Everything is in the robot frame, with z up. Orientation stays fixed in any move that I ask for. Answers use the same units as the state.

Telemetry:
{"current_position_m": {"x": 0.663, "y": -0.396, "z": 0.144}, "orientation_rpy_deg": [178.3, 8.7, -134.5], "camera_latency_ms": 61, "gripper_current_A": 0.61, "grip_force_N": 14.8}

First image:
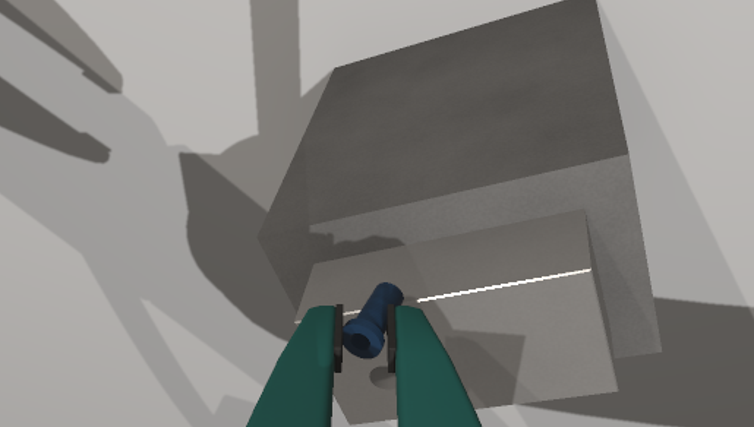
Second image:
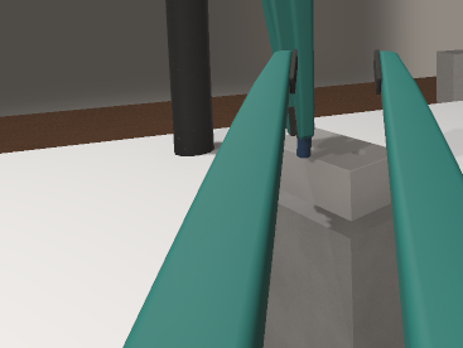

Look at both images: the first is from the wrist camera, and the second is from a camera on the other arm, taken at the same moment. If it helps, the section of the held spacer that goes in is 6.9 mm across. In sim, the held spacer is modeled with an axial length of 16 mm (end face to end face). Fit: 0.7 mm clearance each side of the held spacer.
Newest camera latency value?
61 ms
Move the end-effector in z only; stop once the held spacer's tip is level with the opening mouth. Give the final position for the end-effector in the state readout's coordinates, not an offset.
{"x": 0.663, "y": -0.396, "z": 0.141}
